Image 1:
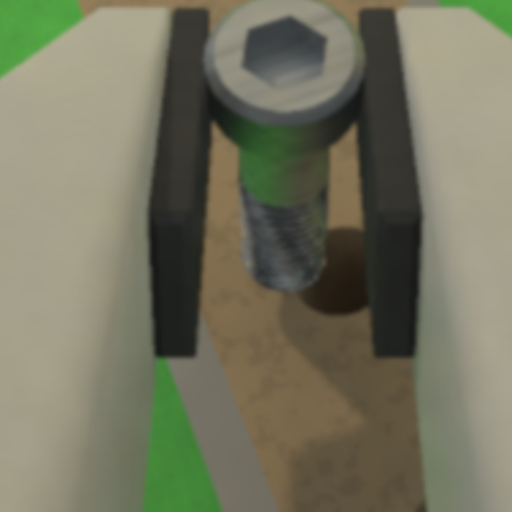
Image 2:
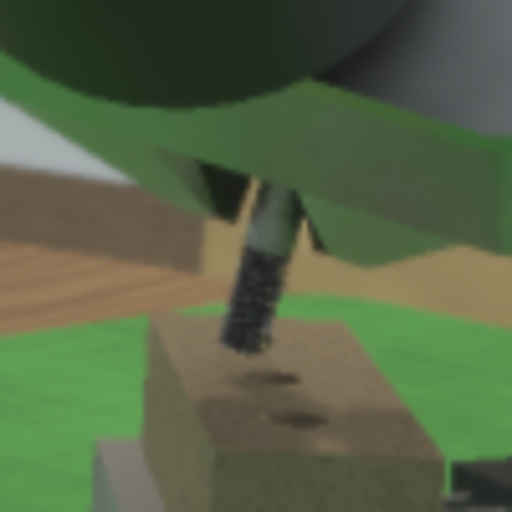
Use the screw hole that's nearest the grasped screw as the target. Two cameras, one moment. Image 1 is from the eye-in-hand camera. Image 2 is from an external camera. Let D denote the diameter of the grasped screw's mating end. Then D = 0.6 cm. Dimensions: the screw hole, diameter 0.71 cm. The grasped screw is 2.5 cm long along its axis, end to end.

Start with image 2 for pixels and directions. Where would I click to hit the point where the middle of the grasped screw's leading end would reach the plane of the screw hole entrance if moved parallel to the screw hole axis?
(239, 373)
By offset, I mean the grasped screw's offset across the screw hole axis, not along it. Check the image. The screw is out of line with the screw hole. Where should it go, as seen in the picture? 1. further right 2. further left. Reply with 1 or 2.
1
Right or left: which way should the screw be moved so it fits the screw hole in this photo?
right
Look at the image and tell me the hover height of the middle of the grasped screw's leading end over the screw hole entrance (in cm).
0.3 cm
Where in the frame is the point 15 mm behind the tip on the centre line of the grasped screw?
(275, 221)
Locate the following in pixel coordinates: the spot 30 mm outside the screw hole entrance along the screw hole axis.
(285, 112)
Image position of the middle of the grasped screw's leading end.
(240, 347)
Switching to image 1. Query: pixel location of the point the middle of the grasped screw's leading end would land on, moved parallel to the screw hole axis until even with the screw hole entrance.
(292, 275)
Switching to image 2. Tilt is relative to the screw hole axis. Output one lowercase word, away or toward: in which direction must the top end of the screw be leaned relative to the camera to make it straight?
away
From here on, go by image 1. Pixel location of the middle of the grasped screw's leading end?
(284, 256)
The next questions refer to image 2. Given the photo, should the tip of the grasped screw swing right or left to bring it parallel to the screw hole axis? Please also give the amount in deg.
Right, 12°
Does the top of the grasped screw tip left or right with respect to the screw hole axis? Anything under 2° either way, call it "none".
Right
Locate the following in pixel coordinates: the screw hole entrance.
(270, 377)
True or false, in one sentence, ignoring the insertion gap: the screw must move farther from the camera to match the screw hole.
False, it must not move farther from the camera.
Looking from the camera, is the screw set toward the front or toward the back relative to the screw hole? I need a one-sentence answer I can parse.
It is set toward the back.
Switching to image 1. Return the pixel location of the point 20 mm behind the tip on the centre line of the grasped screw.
(284, 96)
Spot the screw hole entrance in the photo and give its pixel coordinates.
(341, 270)
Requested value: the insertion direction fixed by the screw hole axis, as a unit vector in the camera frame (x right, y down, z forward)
[0.21, 0.54, 0.82]
